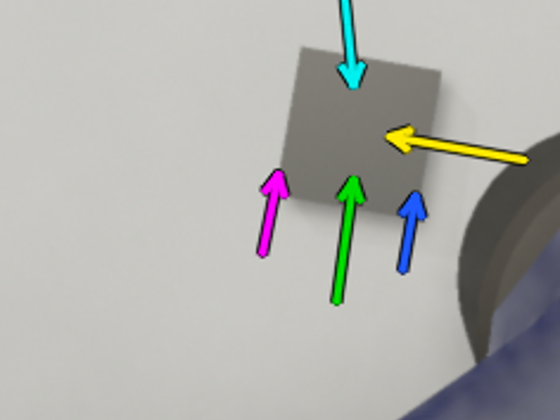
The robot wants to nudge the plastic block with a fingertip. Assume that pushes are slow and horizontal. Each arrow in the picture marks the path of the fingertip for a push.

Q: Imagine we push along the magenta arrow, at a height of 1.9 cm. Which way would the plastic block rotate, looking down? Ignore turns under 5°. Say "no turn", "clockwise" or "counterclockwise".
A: clockwise
